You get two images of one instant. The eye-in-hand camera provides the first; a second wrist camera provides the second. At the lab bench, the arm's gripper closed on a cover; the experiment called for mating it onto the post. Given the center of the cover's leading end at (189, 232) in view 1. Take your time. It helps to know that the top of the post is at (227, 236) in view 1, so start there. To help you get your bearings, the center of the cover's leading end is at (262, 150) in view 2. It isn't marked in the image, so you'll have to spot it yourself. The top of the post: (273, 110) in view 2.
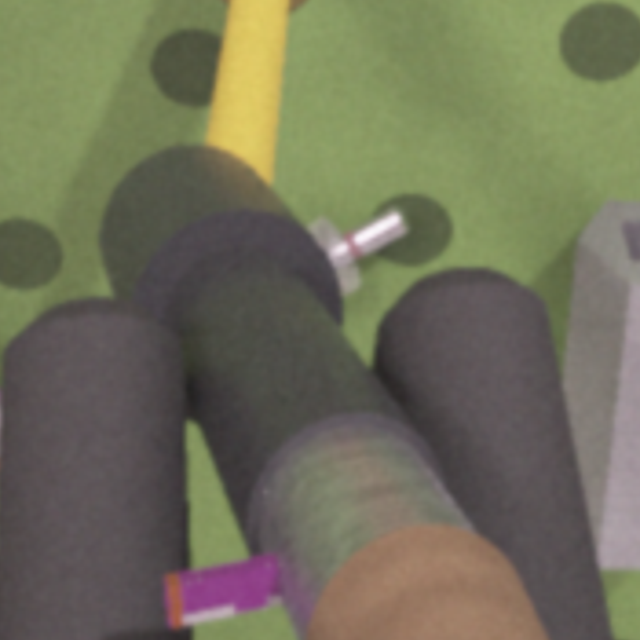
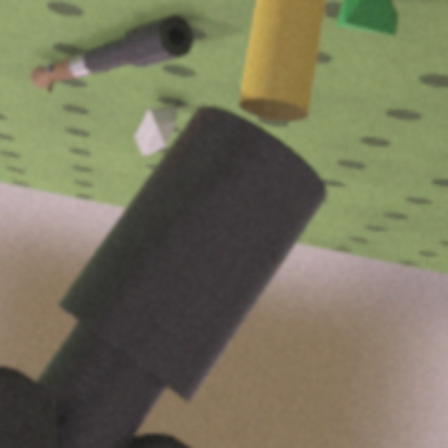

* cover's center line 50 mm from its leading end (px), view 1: (350, 521)
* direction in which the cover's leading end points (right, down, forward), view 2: [0.59, -0.78, 0.21]
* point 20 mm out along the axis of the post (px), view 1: (203, 415)
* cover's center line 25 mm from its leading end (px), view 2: (95, 391)
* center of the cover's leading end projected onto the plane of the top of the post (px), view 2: (267, 120)
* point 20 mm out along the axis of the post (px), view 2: (234, 346)
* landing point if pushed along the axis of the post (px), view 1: (193, 211)
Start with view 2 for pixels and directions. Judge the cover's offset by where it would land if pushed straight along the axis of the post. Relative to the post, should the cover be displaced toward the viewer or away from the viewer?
Toward the viewer
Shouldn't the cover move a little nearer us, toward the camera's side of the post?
Yes
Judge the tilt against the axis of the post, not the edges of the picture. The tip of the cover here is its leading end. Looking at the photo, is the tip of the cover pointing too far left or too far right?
It's pointing too far right.
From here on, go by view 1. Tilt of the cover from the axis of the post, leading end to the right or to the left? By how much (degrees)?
left, 11°
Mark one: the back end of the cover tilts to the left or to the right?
right
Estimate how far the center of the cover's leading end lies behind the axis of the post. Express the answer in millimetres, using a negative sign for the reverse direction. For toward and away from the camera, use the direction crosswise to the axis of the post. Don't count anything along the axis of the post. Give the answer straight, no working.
-1.8
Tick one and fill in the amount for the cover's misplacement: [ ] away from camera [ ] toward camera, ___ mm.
Toward camera, 1.8 mm
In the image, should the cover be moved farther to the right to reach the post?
Yes
